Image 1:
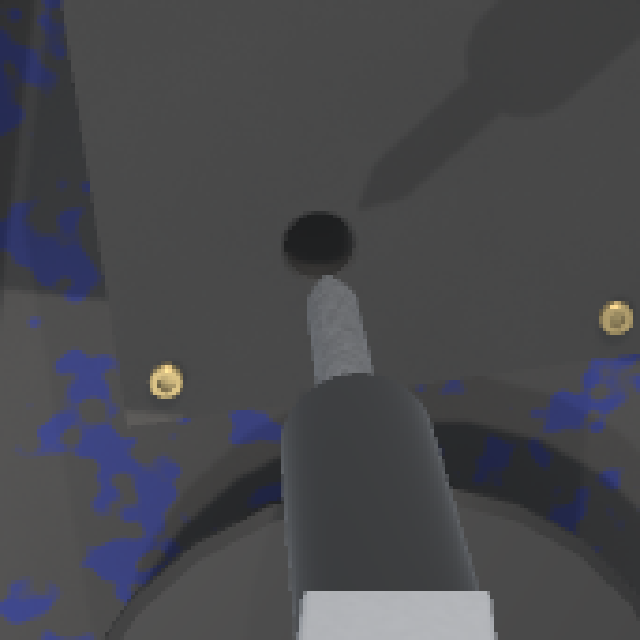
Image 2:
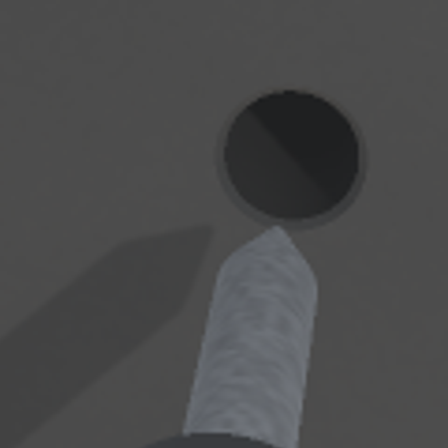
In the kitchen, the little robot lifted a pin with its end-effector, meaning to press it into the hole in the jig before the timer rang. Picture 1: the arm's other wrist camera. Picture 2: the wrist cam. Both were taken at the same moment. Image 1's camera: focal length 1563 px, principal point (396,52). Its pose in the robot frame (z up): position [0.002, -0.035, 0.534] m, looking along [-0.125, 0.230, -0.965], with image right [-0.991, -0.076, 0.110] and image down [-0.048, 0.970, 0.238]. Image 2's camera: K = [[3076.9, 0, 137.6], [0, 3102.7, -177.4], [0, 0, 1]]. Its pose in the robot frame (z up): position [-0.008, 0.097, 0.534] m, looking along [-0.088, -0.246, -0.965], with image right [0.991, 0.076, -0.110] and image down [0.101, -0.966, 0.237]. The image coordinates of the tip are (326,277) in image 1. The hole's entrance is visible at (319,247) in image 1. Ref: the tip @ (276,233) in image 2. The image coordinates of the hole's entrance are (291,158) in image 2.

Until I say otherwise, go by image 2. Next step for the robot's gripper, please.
It's lined up and straight, so guide it straight in.

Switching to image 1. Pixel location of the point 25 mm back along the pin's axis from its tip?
(343,370)

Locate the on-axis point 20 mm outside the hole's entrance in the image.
(330,313)

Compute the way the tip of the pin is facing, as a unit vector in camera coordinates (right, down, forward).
[-0.11, -0.23, 0.97]

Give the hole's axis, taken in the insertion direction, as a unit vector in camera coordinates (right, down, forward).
[-0.11, -0.24, 0.97]

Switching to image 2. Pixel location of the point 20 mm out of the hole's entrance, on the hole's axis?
(268,284)

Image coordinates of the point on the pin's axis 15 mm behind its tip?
(257,340)

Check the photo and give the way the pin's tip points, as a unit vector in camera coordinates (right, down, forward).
[0.11, -0.25, 0.96]

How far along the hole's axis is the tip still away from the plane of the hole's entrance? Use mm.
11.0 mm

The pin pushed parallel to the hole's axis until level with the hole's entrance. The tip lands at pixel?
(288,166)

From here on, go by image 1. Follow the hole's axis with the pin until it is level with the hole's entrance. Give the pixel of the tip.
(320,242)

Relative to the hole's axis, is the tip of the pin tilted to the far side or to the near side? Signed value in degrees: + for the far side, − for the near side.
1
